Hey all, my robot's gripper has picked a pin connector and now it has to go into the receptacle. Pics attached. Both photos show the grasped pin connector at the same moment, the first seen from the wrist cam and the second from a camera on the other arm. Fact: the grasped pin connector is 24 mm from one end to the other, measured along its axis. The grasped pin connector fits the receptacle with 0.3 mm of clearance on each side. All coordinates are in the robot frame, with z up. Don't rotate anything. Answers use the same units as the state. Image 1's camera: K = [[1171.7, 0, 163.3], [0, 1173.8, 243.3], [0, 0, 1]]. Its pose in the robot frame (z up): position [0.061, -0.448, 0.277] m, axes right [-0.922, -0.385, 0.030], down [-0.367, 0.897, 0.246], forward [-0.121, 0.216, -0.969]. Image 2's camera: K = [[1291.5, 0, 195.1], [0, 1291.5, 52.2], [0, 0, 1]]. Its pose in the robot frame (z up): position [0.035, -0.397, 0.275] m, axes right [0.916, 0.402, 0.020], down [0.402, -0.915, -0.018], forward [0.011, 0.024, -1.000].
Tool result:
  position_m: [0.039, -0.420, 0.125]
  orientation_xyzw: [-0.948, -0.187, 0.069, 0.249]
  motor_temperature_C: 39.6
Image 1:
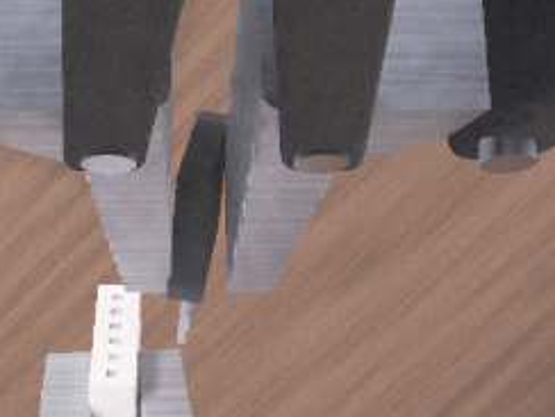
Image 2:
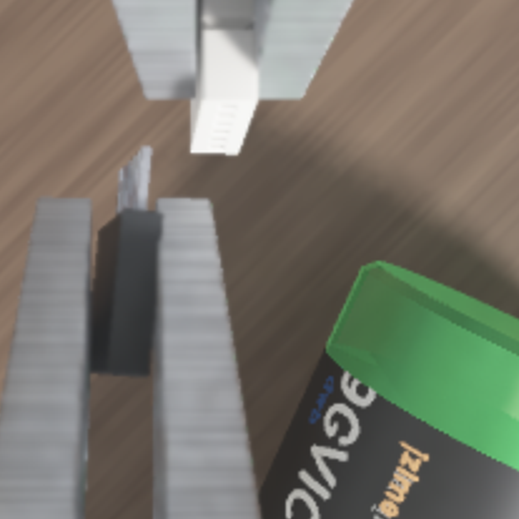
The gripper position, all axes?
[0.039, -0.420, 0.125]
